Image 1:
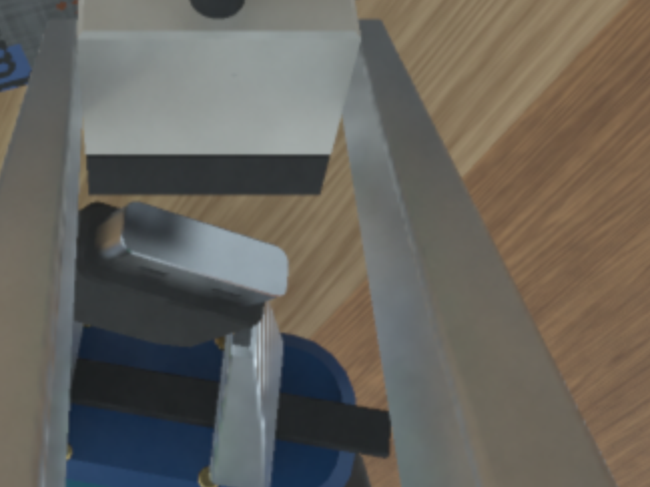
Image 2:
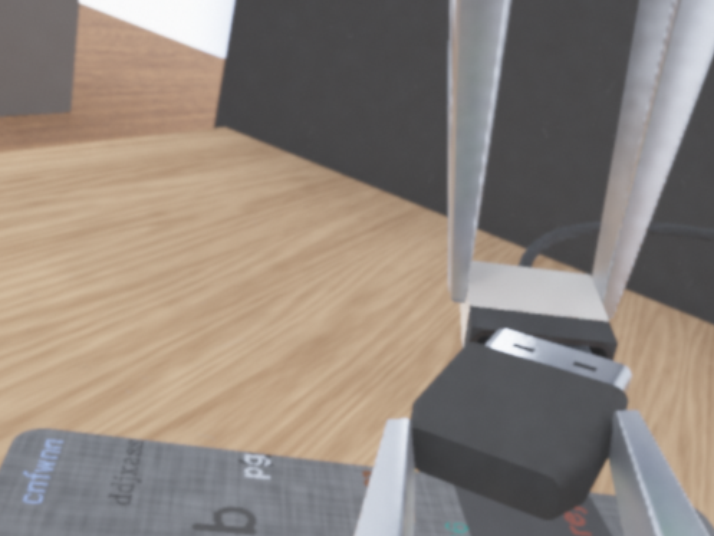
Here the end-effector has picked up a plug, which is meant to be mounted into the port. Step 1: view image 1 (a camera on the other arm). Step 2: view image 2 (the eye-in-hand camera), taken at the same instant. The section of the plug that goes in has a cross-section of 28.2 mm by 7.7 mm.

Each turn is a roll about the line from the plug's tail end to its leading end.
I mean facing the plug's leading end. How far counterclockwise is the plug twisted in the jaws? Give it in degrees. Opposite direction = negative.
+3

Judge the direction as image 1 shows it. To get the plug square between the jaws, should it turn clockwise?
yes

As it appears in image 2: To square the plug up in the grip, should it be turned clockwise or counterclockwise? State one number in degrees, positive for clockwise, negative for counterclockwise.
-3

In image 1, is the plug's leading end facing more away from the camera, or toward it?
toward

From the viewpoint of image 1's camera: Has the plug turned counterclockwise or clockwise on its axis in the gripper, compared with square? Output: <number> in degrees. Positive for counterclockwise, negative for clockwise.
+3
